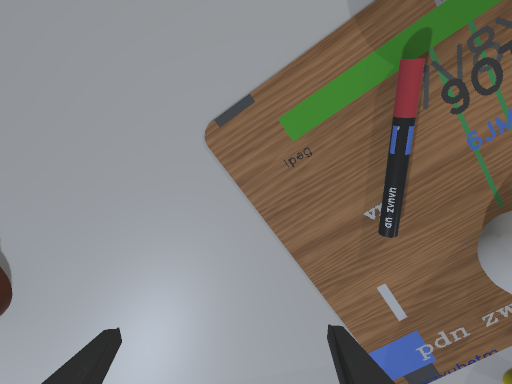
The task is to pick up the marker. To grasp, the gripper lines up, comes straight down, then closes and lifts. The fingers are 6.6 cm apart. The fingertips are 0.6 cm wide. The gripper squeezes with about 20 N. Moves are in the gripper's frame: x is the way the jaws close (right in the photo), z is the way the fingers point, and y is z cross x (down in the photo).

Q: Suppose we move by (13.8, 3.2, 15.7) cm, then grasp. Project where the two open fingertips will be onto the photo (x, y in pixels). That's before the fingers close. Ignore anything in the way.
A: (368, 213) and (448, 212)

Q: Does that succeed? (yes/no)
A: no
